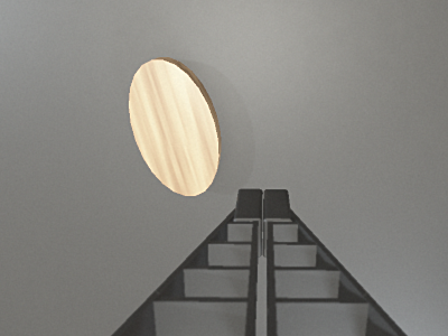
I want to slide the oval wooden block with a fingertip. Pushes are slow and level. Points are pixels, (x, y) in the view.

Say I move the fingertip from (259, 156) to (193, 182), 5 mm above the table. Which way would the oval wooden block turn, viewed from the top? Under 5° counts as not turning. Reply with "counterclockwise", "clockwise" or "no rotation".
clockwise
